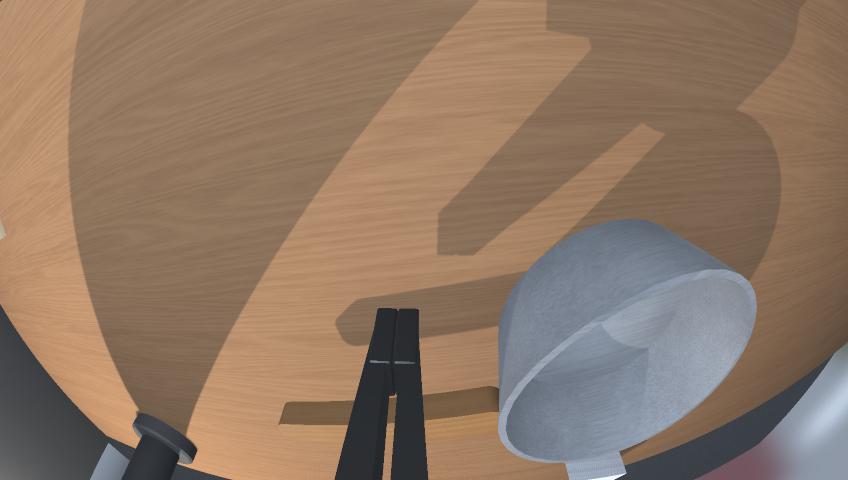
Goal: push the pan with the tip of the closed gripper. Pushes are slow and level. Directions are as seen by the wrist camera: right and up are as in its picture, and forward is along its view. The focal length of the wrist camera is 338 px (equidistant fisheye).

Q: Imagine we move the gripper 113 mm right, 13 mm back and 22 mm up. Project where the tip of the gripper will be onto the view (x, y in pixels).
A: (664, 270)

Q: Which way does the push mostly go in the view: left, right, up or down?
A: right

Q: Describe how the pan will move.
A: It slides, and turns clockwise by about 40° (seen from above).
